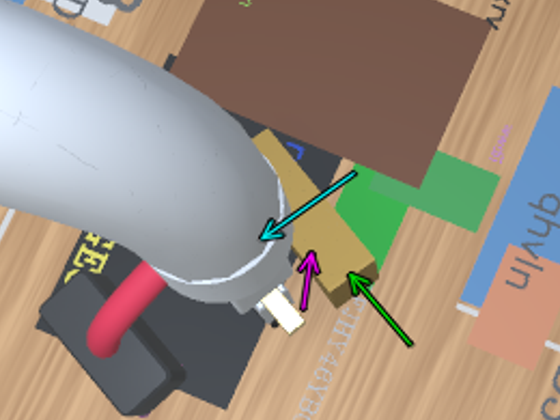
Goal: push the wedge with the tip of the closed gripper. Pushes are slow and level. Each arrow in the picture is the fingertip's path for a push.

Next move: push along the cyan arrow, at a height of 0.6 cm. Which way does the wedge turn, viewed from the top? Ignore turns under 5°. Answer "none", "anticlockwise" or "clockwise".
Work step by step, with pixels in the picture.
The push goes from (354, 173) to (262, 238).
In the picture, it goes mostly left.
The center of mass is at (315, 233). Projected to the push's height, it's at (317, 237).
The push's line passes above the center of mass.
Pushing left, above the center of mass, turns it counterclockwise.
Answer: anticlockwise
